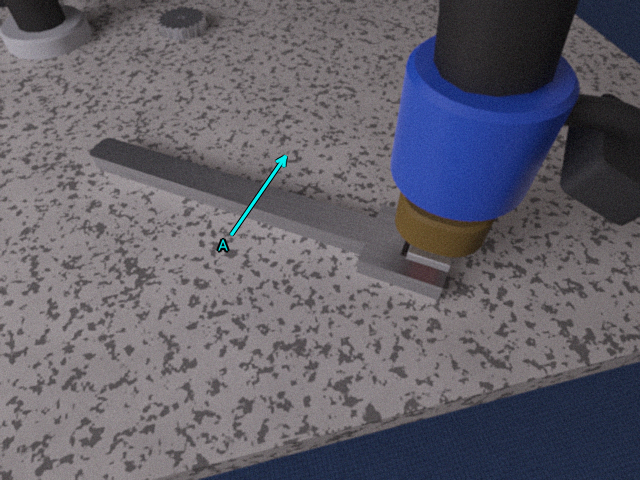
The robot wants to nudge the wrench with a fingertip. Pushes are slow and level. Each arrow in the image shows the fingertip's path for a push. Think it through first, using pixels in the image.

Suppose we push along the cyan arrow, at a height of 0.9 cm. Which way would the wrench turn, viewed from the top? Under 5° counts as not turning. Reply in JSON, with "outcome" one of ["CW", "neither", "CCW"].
Center of mass: [271, 206]
Path: [231, 234] to [285, 157]
Looking along the push, its line passes 1.4 cm left of the center of mass.
Pushing on the left turns it clockwise.
Answer: {"outcome": "CW"}
